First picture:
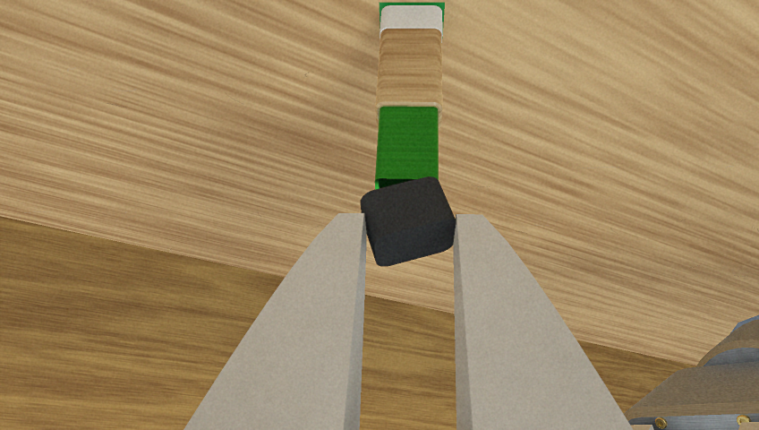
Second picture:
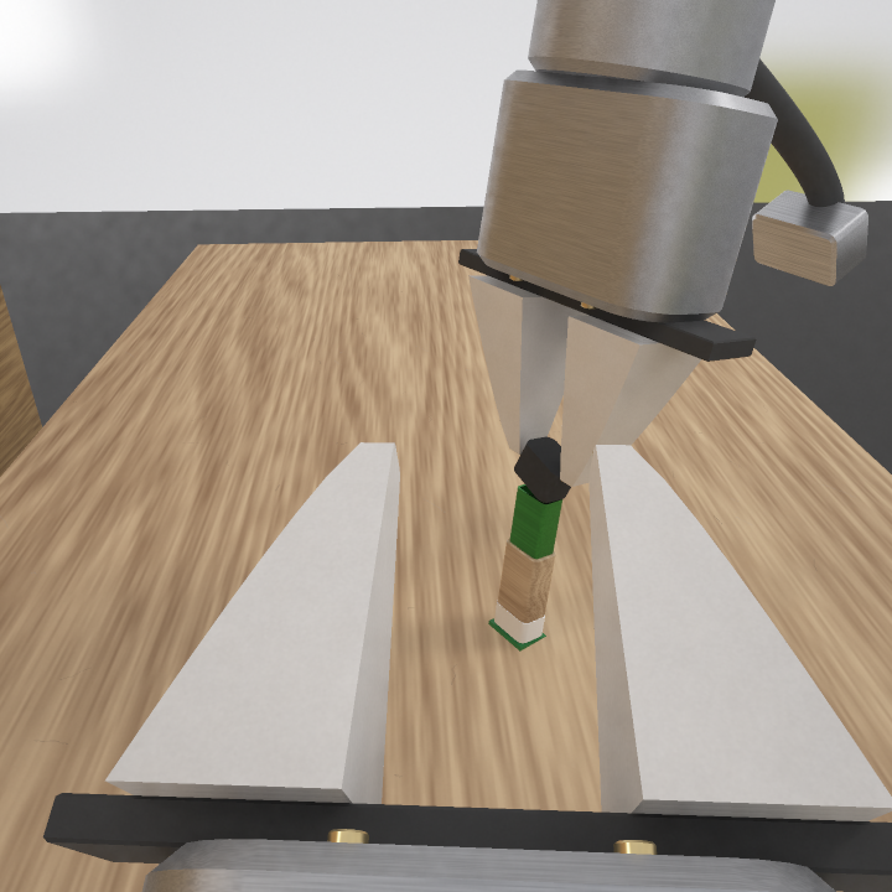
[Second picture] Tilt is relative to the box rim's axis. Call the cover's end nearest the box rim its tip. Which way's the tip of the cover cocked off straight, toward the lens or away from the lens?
Away

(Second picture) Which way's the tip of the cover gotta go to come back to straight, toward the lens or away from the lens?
Toward

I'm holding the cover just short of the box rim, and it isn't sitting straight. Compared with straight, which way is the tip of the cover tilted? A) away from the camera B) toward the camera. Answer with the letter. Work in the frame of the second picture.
A

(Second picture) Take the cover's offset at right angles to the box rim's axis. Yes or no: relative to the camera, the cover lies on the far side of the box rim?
Yes

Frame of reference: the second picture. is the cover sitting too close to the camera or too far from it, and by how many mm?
too far from the camera, 1.5 mm

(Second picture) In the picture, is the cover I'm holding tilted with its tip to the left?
Yes

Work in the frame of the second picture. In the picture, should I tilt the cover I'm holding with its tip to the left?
No

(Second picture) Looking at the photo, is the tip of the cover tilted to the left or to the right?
To the left.

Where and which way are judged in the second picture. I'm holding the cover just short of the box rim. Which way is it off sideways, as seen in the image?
Left.
